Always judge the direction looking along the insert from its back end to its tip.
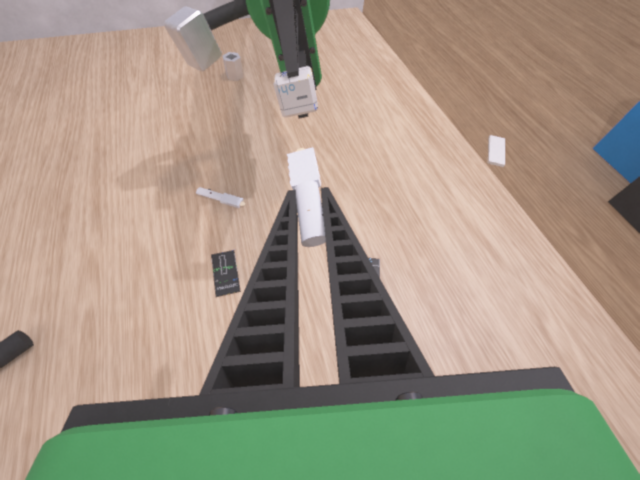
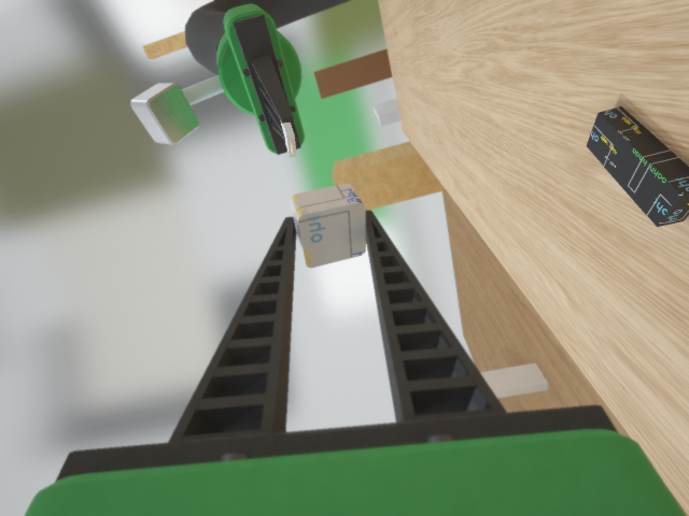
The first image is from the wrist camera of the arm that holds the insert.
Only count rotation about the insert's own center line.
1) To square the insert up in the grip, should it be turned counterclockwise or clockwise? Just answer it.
clockwise

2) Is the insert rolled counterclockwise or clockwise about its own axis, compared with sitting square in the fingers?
counterclockwise
